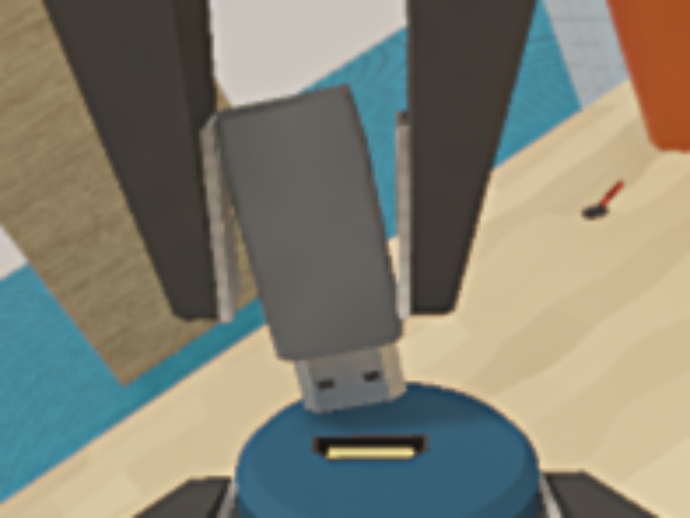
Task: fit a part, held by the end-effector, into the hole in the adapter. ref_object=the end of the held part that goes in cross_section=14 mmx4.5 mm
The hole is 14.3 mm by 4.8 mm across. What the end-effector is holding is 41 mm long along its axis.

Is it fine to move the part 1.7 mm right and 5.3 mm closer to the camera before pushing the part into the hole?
No. Tilt the part's tail end 10° right, pivoting on its leading end. Then make that move, and push it straight in.
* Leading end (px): (355, 399)
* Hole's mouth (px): (370, 447)
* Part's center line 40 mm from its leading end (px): (284, 106)
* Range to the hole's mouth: 12.1 cm
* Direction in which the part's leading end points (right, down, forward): [0.19, 0.87, 0.45]
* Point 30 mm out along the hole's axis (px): (364, 232)
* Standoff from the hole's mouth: 4.4 mm
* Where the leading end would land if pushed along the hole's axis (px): (356, 427)
